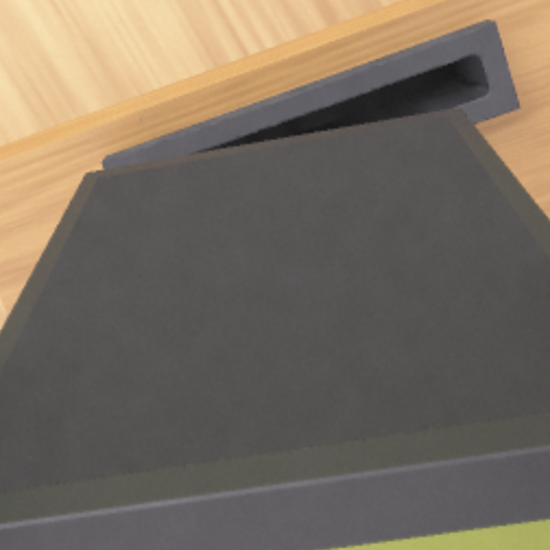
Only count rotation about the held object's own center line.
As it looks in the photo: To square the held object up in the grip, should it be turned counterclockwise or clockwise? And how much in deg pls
0°
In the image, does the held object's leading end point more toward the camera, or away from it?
Away
